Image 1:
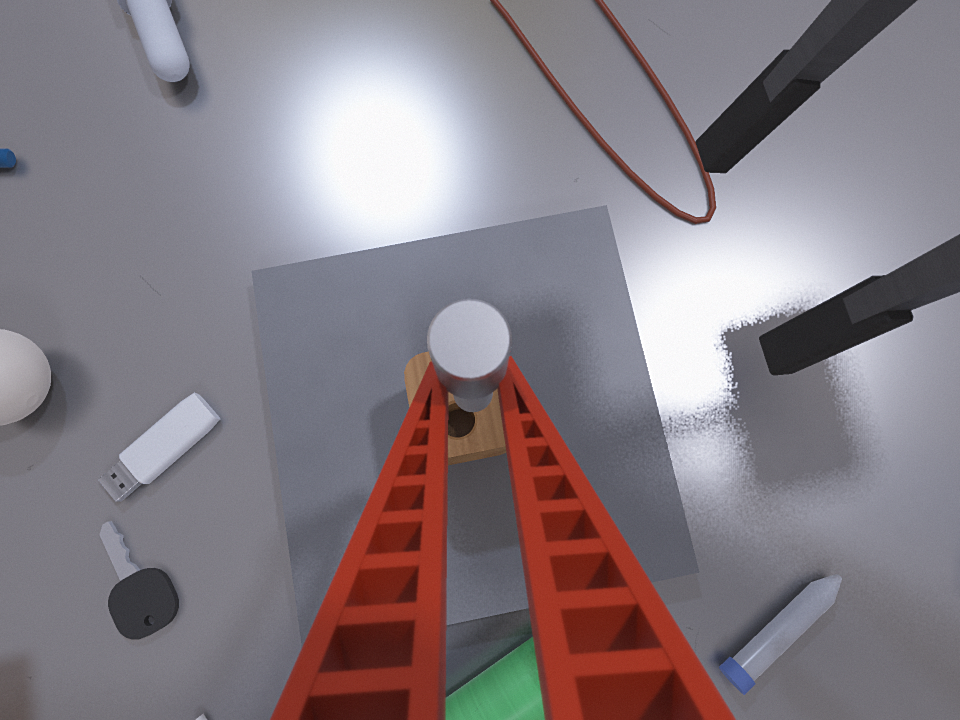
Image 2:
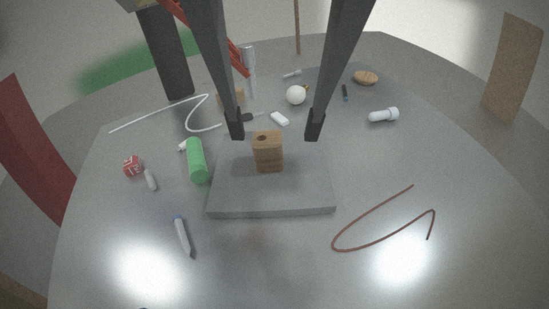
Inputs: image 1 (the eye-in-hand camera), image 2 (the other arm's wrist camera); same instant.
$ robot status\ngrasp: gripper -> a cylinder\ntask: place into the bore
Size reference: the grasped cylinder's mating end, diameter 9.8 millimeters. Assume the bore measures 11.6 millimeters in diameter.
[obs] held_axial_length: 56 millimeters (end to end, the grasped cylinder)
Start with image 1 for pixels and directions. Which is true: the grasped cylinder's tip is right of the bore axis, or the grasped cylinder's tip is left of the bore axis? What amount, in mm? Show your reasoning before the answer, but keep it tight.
Tip at (473, 392), bore at (457, 419)
Gap along the axis ≈ 59.4 mm
Pushed straight in, it lands at (474, 420)
Its miss has a component of 17.3 px right
Scale that way ≈ 3.01 px/mm
Offset = 17.3 / 3.01 = 5.7 mm
Final answer: right, 5.7 mm
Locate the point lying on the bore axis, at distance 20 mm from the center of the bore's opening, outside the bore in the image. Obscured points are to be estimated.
(455, 412)
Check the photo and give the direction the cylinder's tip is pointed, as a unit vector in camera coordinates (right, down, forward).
[0.00, 0.20, 0.98]
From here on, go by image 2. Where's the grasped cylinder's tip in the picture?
(253, 96)
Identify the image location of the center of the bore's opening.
(261, 137)
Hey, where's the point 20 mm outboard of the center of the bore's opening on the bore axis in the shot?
(259, 124)
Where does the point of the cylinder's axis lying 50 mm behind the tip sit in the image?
(246, 51)
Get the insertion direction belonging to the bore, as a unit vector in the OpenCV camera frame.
[0.08, 0.73, 0.68]
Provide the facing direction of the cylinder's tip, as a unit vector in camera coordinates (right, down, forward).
[0.08, 0.73, 0.68]
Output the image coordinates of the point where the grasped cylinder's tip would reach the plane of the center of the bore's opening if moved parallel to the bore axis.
(260, 140)
